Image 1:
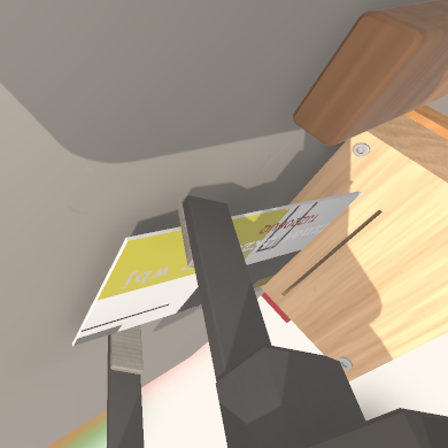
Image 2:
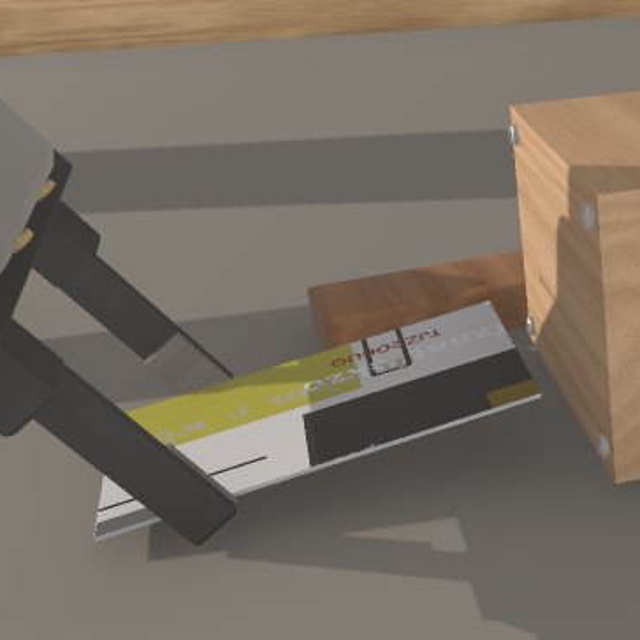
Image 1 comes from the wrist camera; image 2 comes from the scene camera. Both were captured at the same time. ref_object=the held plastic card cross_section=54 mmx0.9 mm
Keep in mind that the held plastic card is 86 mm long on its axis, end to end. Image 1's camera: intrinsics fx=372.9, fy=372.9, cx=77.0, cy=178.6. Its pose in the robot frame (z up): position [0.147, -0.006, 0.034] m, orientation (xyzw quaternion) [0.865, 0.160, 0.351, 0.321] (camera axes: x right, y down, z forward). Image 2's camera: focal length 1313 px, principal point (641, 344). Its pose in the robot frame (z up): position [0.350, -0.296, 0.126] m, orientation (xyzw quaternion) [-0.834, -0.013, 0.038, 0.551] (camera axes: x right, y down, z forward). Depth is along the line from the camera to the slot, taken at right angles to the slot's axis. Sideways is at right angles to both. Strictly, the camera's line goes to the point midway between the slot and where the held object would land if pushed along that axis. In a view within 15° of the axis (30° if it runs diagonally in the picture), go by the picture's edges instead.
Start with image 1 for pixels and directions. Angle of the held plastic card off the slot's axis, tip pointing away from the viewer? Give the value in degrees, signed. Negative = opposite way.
-2
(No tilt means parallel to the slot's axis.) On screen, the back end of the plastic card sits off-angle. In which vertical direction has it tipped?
Up
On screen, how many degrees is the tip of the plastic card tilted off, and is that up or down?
9°, down
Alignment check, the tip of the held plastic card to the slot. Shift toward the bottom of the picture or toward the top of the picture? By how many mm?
7.3 mm down
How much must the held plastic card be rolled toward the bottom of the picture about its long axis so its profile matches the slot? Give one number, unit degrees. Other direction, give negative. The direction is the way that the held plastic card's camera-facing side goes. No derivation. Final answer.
0
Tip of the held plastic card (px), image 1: (306, 243)
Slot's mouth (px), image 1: (325, 258)
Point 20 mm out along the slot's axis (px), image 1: (297, 276)
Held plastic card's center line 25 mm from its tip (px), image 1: (257, 257)
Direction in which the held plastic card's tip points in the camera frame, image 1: [0.90, -0.10, 0.42]
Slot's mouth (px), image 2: (567, 318)
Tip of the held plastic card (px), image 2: (513, 344)
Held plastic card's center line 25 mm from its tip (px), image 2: (399, 380)
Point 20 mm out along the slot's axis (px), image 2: (472, 333)
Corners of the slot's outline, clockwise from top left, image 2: (540, 276), (599, 363), (599, 368), (540, 281)
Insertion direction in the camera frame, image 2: [0.96, -0.15, 0.24]
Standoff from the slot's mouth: 10.7 mm
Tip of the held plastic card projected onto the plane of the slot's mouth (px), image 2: (562, 337)
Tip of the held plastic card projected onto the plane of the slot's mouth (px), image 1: (321, 235)
